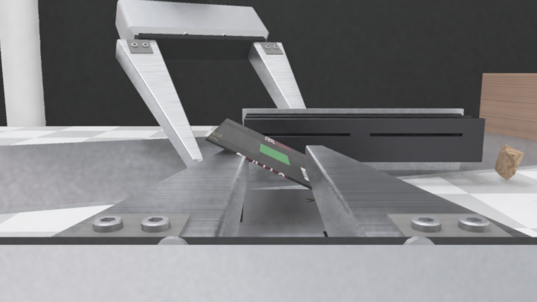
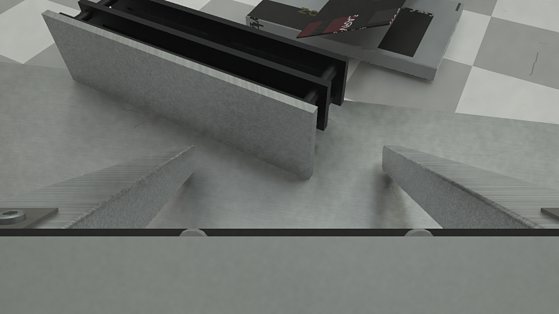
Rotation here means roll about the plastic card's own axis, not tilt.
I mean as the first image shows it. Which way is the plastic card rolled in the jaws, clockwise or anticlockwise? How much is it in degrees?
Clockwise, 25.4 deg
